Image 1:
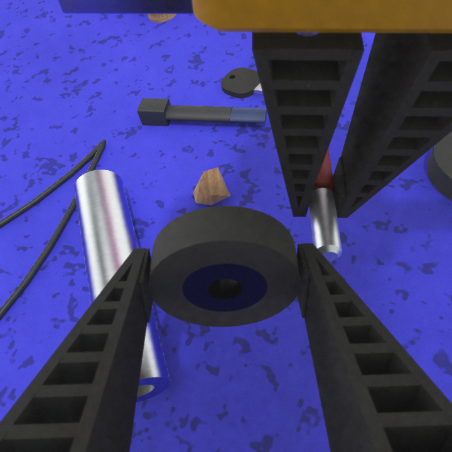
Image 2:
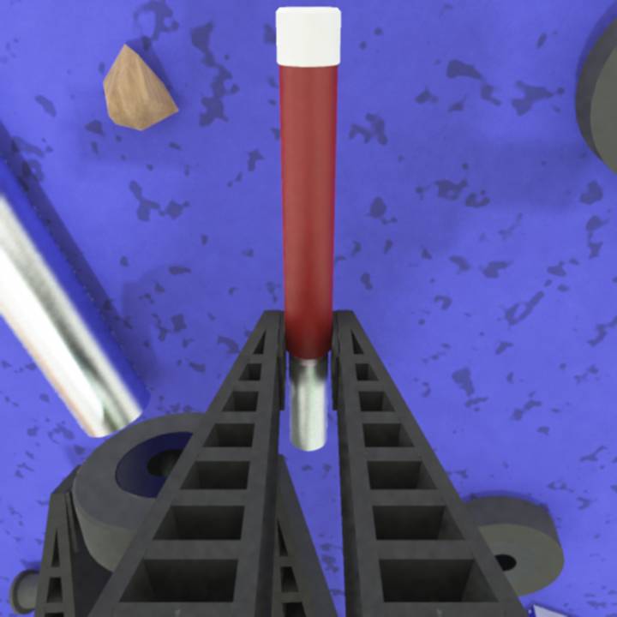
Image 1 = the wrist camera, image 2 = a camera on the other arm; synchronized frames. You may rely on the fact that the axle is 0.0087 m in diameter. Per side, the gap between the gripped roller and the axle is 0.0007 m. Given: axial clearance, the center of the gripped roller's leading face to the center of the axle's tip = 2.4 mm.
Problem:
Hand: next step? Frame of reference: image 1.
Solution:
Swing the gripped roller's back end 4° left and 5° farther from the camera, pivoting on its leading end. Move the gripped roller 32 mm right and 7 mm farther from the camera. Then push it straight on.
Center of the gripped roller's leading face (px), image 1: (223, 253)
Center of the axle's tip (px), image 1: (328, 256)
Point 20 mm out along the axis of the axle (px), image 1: (336, 316)
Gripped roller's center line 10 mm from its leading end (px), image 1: (224, 281)
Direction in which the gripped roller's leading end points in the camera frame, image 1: [-0.03, -0.74, 0.67]
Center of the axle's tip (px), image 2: (308, 442)
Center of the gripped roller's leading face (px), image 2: (168, 462)
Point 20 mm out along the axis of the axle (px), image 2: (308, 503)
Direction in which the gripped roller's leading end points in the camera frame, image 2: [-0.07, -0.91, -0.40]
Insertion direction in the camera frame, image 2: [0.00, -0.88, -0.48]
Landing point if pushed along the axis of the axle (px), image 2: (167, 454)
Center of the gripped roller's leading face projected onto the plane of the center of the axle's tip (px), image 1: (224, 247)
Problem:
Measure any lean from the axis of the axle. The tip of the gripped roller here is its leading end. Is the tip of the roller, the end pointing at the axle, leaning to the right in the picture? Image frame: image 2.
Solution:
No
